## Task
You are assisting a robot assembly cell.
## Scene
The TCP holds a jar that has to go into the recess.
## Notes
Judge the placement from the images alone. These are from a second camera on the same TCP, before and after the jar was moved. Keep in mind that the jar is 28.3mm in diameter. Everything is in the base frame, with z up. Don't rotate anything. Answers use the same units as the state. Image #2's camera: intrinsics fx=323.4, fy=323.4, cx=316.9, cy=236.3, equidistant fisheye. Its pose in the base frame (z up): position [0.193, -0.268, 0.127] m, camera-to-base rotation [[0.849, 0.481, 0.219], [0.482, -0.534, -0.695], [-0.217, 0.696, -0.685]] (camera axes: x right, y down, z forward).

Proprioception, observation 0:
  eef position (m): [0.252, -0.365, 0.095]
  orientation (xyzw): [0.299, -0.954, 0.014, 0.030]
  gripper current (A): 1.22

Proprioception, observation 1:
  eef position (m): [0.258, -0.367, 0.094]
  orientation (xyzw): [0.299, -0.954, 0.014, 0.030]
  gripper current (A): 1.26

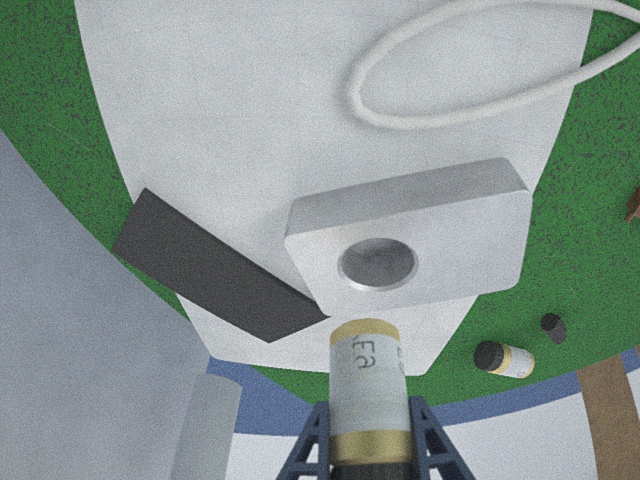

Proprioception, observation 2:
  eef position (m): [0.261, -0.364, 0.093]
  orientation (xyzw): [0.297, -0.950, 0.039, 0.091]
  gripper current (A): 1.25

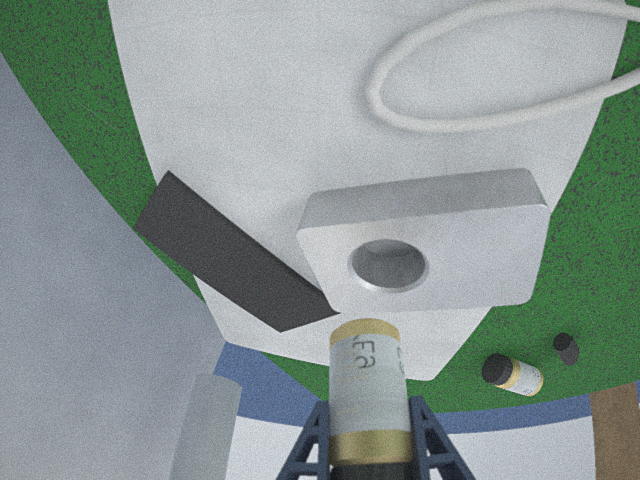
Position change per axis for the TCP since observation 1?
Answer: [0.003, 0.003, -0.001]
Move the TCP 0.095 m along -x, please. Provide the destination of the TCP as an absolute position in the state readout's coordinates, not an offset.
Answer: [0.166, -0.364, 0.093]
